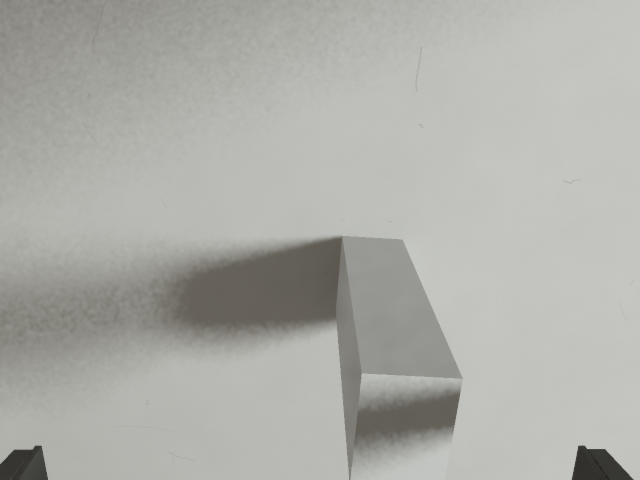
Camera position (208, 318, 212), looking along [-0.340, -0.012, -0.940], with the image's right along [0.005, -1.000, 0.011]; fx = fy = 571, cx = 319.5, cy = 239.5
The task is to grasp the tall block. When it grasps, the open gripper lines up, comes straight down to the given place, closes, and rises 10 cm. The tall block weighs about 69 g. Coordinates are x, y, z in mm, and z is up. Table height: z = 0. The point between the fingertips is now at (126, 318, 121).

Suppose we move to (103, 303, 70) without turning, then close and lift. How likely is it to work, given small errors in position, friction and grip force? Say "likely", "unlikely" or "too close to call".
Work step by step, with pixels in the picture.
Open fingertips: (187, 408) and (536, 408)
Their height above the table: 70 mm
Way in: clear.
The fingers overlap it by 27 mm from their tips.
Width at the pads: 25 mm
Once gripped, the pads press on it head-on.
Weight: about 69 g
Center of mass: (381, 335), 14 mm horizontally from the middle of where it's gripped
The pads can hold that.
Answer: likely
